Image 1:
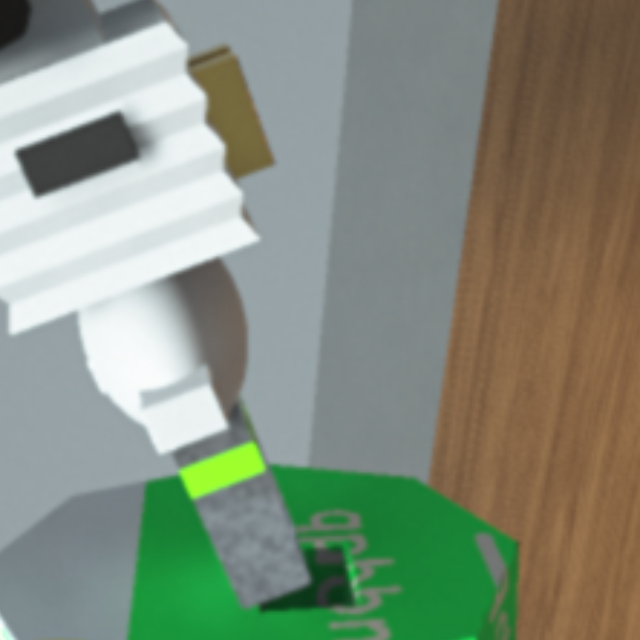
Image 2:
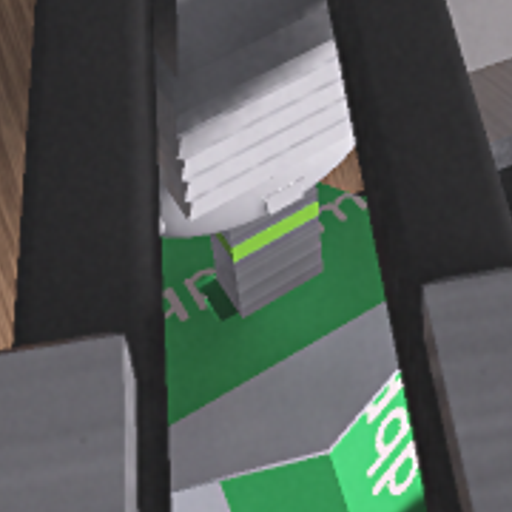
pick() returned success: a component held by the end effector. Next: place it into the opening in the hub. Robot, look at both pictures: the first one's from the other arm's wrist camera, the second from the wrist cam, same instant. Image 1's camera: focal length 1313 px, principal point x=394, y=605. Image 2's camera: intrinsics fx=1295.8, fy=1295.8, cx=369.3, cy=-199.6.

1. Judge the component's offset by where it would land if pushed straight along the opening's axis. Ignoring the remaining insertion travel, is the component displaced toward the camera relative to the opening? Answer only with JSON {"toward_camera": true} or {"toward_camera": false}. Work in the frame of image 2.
{"toward_camera": true}
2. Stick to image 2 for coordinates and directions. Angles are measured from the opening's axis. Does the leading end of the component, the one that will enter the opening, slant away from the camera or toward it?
away
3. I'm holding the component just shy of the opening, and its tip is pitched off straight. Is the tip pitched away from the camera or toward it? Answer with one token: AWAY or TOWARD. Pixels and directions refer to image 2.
AWAY
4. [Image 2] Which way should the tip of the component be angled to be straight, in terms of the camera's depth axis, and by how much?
Toward the camera, 16.8°
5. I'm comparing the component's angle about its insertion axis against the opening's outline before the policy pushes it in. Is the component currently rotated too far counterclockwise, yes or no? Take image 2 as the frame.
Yes.
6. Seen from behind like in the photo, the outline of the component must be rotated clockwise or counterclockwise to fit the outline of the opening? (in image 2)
clockwise
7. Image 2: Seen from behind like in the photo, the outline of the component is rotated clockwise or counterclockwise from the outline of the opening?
counterclockwise
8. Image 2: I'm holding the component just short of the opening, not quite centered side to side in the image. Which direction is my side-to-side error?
Rightward.
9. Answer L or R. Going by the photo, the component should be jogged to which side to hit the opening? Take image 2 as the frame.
L
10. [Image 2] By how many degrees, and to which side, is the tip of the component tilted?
6.8° to the left
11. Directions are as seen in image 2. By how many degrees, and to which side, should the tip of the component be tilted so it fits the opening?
6.8° to the right
